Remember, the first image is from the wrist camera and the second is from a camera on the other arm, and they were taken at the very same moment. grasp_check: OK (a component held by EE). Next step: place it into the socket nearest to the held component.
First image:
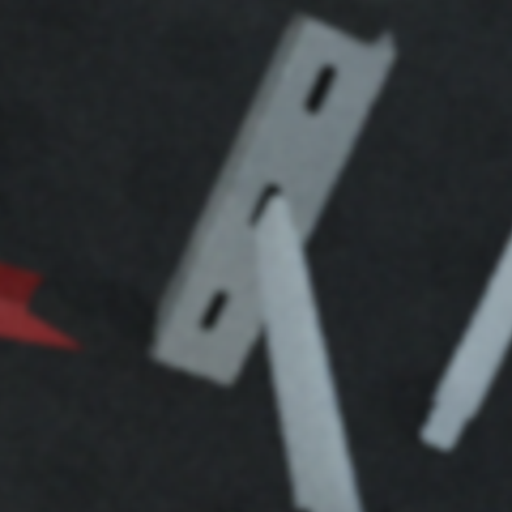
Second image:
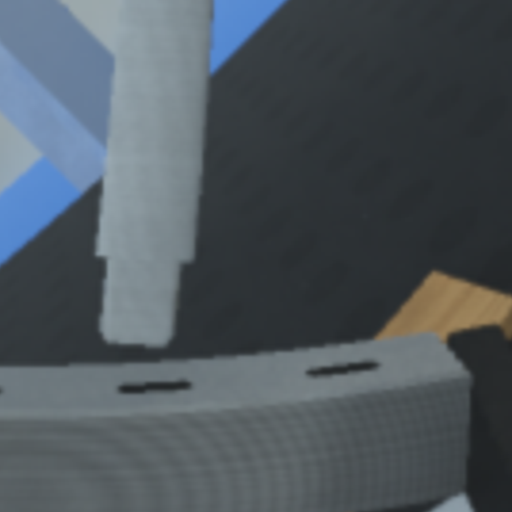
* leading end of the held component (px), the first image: [269, 213]
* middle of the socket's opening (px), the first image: [265, 206]
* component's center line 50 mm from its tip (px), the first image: [324, 494]
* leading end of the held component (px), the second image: [136, 342]
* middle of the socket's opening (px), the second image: [154, 387]
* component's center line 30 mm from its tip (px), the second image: [162, 69]
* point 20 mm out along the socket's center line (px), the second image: [148, 215]
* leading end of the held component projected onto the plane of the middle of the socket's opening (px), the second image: [137, 388]
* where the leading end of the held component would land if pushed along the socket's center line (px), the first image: [269, 196]

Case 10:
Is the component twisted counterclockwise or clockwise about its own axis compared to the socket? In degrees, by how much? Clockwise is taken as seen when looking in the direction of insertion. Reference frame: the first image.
0°

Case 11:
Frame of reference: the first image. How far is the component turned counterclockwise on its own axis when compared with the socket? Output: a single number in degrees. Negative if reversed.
0

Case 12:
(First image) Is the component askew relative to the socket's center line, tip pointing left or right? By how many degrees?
left, 7°

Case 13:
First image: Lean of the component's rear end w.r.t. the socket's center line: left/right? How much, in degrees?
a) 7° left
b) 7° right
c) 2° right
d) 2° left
b

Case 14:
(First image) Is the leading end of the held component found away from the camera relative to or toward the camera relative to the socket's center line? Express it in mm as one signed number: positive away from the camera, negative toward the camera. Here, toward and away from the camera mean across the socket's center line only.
-1.7

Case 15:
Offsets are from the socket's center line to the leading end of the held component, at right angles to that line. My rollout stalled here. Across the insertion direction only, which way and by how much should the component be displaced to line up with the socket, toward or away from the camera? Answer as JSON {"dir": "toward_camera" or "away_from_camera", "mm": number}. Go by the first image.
{"dir": "away_from_camera", "mm": 1.7}

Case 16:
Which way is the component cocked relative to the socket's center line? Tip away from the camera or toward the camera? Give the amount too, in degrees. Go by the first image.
toward, 11°

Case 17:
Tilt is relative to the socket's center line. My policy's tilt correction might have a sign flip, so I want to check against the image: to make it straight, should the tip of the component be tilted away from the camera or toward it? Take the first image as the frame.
The tip should be tilted away from the camera.
